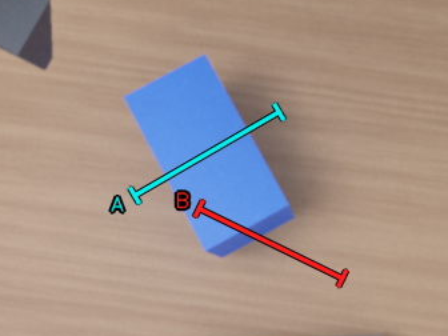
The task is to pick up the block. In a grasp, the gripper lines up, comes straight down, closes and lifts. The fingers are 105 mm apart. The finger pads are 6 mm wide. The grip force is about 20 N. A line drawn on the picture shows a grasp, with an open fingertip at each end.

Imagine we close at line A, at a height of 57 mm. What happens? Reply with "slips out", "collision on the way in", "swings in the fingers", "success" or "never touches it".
success
